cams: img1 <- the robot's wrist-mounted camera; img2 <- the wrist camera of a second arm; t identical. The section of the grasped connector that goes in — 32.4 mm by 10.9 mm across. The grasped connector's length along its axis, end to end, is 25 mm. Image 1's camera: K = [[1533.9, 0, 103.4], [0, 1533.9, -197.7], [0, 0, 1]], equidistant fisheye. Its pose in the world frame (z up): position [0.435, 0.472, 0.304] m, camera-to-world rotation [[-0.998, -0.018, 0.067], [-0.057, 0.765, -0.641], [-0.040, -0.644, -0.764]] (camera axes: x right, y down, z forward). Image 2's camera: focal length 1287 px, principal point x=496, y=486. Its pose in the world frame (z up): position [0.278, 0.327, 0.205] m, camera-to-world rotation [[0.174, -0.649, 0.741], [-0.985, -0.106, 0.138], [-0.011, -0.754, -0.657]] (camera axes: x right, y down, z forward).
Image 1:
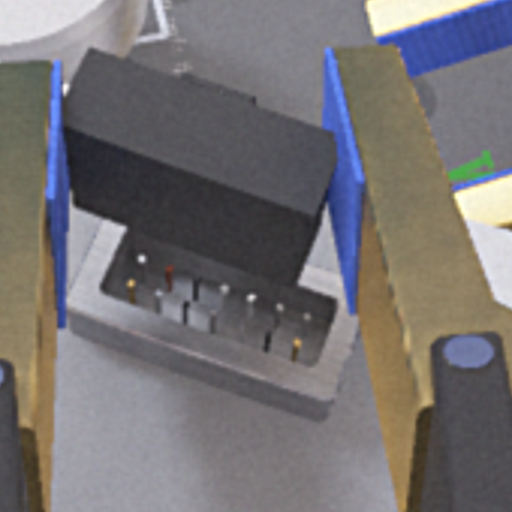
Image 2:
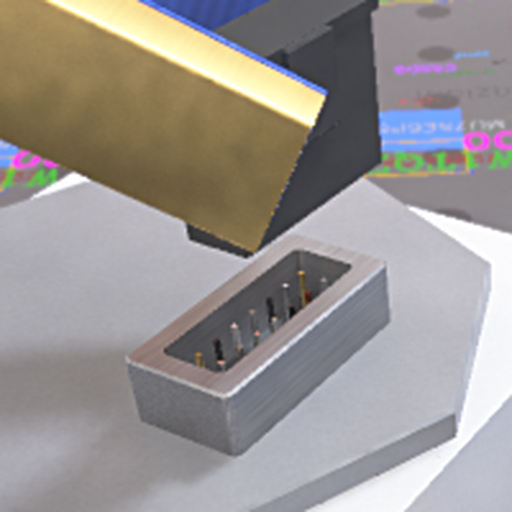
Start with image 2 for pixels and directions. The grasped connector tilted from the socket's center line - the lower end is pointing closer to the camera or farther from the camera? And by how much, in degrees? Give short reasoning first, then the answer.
If it were straight, the grasped connector would be seen about 62° from end-on
It's seen about 62° from end-on
Its back end leans 62 - 62 = 0°
Answer: 0 degrees

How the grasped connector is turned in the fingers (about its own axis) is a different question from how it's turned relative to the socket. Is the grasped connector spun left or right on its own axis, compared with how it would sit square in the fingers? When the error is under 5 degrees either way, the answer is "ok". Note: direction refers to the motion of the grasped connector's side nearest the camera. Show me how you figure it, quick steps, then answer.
Across its lower end, its midline runs from x=259, y=190 to x=320, y=208
Square in the fingers, that would run from x=252, y=197 to x=327, y=200
So it's rolled about 25° left
Answer: left

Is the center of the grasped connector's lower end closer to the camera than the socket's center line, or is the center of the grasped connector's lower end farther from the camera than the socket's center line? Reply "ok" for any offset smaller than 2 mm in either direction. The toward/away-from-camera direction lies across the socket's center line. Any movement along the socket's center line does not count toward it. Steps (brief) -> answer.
Image 2: lower end at x=290, y=199, socket at x=261, y=307
Image 1: lower end at x=196, y=214, socket at x=219, y=296
Let g be the gap along the axis, d the offset away from image 2's camera, and s the offset to the right in image 2
s ≈ 6.2 mm
In image 2 it looks 14.6 mm out along the axis: 0.84 g + 0.54 d - 0.01 s = 14.6
In image 1 it looks -3.8 mm across the axis (right is positive): -0.91 d - 0.41 s = -3.8
Solving: g = 16.6 mm, d = 1.4 mm
Answer: ok

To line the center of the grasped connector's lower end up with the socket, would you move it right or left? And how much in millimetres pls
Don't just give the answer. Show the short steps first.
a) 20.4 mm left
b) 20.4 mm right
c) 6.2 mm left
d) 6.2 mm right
Lower end at x=290, y=199, socket at x=261, y=307
Gap along the axis ≈ 16.4 mm
Pushed straight in, it lands at x=302, y=297
Its miss has a component of 41.8 px right
Scale that way ≈ 6.73 px/mm
Offset = 41.8 / 6.73 = 6.2 mm
Answer: c
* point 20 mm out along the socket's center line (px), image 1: x=223, y=240
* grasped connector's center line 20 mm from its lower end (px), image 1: x=198, y=147
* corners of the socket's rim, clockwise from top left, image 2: x=159, y=352, x=296, y=247, x=355, y=265, x=222, y=375
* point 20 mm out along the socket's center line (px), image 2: x=243, y=185
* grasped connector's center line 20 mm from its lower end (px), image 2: x=272, y=63
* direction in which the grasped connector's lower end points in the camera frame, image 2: [0.01, 0.75, 0.66]
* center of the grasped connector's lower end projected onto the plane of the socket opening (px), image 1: x=194, y=262

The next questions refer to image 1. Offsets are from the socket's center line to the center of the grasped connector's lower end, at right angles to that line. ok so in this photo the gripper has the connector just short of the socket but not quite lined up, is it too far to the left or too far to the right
too far to the left

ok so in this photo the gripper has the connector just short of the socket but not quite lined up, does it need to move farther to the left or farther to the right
farther to the right
